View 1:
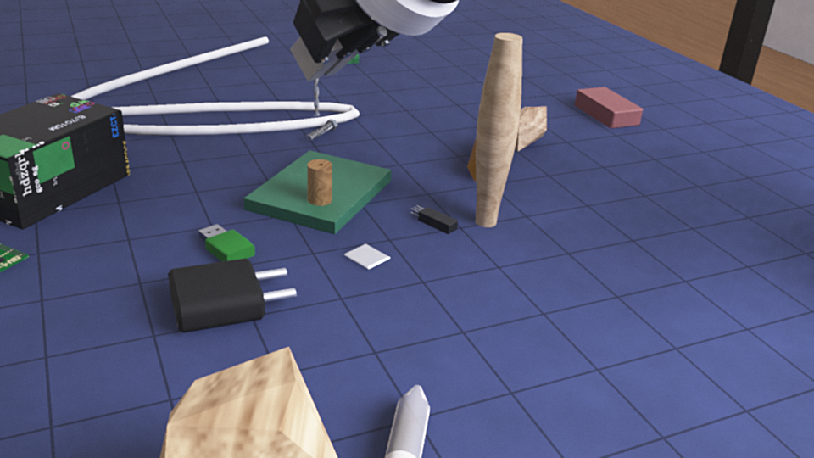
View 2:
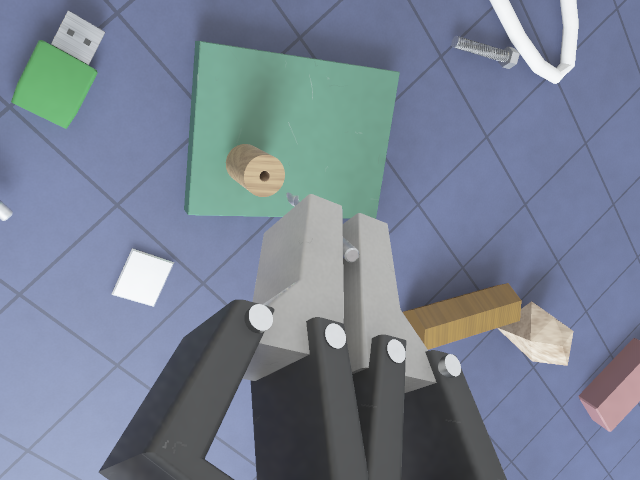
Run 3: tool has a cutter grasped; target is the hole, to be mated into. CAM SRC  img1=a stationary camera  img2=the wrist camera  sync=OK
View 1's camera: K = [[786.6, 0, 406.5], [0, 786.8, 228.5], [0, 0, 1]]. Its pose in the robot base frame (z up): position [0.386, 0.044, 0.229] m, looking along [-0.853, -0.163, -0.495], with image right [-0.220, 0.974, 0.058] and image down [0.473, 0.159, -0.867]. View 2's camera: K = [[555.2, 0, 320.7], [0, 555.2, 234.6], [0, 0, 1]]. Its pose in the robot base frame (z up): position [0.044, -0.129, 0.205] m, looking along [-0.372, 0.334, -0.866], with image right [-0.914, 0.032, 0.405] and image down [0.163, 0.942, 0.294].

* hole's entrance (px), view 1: (319, 164)
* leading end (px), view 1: (316, 115)
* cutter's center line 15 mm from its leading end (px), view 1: (315, 90)
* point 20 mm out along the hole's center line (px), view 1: (319, 132)
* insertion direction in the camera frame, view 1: [-0.06, 0.87, 0.50]
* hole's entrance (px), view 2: (264, 176)
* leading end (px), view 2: (290, 196)
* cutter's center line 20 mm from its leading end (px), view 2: (311, 215)
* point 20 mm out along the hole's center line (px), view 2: (285, 189)
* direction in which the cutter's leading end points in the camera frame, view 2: [-0.30, -0.31, 0.90]
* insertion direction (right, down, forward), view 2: [-0.40, -0.29, 0.87]
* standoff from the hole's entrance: 31.3 mm
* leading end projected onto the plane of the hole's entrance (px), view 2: (257, 174)
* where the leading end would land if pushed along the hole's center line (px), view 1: (316, 166)

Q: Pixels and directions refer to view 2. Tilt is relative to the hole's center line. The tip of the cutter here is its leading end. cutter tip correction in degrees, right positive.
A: -6.2

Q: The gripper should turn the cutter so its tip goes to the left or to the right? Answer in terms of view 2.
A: So the tip goes to the left.

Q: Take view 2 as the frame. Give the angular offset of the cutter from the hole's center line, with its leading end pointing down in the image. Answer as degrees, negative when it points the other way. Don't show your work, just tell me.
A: -0.1

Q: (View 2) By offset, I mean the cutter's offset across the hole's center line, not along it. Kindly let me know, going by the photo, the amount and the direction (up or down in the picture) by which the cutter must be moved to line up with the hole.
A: Down, 0.9 mm

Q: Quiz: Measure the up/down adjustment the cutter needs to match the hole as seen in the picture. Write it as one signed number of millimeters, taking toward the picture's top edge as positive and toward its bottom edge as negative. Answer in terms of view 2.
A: -0.9 mm
